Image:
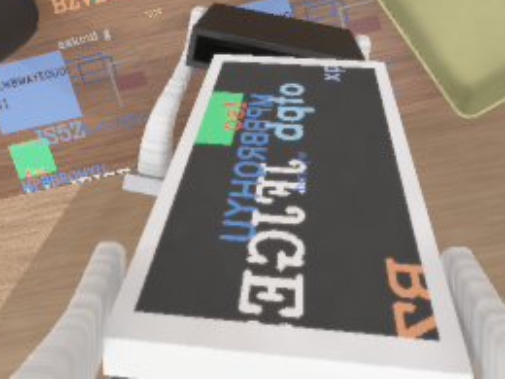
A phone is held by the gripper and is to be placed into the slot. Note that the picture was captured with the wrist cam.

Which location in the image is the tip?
[297, 67]
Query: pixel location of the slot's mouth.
[275, 64]
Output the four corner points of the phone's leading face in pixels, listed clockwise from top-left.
[214, 54], [384, 61], [383, 82], [215, 73]
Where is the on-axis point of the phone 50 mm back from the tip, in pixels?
[292, 158]
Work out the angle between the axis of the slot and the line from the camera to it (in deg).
15°
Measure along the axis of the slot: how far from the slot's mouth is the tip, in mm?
Can't tell exactly from this far: about 7 to 28 mm. A closer look would help.
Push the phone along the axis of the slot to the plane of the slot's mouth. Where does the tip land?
[297, 60]
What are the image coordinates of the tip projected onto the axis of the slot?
[274, 71]
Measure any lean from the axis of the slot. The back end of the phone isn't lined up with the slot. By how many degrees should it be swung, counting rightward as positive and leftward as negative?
+2°
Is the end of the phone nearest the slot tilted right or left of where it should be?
right
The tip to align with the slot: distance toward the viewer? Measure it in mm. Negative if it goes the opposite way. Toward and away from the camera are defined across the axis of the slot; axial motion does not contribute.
-1.7
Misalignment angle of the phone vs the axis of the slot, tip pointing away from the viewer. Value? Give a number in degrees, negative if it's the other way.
-11
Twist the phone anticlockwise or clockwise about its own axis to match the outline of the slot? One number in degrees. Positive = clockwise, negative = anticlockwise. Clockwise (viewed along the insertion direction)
10
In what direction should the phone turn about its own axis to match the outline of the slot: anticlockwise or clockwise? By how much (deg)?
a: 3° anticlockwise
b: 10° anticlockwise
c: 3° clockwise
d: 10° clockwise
d
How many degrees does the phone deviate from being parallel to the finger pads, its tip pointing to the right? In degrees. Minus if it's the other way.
6
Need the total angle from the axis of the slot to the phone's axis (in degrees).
11°
